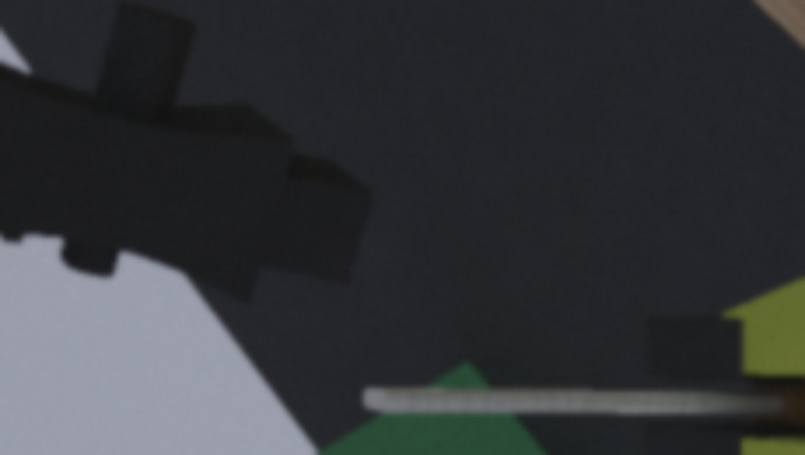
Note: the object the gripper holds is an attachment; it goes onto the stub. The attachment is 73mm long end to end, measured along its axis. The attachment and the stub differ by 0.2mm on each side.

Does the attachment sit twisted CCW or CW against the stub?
It sits twisted 17° CW.
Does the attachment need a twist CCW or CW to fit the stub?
It needs a 17° twist CCW.
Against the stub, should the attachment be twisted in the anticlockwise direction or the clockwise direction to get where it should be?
anticlockwise
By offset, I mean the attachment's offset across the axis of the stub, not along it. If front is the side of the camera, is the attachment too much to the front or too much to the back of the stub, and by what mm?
Too much to the back, 8.2 mm.
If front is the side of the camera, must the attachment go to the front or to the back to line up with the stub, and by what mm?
To the front, 8.2 mm.
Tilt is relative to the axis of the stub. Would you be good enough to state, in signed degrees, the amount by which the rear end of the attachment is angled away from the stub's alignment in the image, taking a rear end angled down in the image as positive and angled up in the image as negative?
-8°
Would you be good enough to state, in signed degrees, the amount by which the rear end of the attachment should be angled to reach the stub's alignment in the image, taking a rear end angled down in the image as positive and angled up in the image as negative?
+8°
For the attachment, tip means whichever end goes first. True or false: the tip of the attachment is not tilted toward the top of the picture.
True
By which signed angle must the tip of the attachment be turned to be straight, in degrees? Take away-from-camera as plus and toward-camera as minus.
-3°
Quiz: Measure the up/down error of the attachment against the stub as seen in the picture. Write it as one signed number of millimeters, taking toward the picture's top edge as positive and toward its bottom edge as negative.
+15.7 mm
